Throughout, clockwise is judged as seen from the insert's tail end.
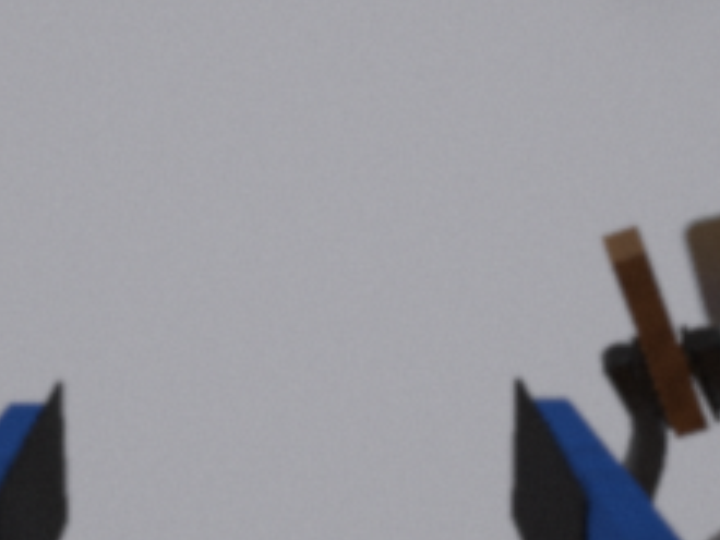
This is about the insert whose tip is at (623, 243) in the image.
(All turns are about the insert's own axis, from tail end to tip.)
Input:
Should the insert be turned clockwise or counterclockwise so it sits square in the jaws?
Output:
counterclockwise
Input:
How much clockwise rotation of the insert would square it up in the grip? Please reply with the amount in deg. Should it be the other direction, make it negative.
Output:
-10.2
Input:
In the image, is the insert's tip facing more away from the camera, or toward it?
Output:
toward
